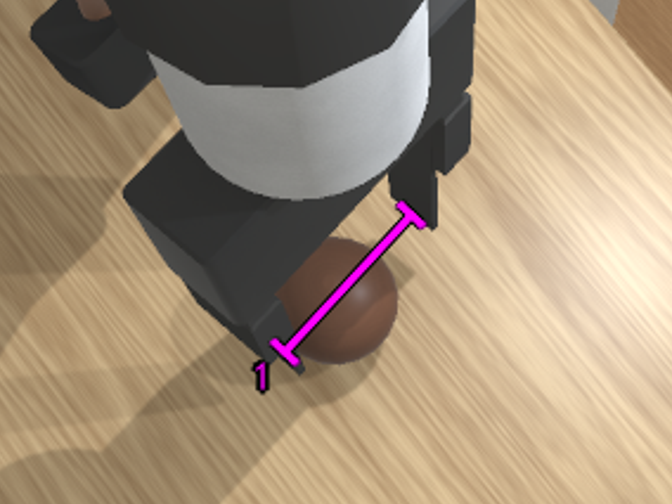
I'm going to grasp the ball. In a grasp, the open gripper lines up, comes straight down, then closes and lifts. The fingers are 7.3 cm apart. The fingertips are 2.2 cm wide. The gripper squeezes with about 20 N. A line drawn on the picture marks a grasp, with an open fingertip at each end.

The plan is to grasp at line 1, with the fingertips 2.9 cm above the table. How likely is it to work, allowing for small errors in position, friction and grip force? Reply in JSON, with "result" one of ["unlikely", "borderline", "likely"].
{"result": "likely"}
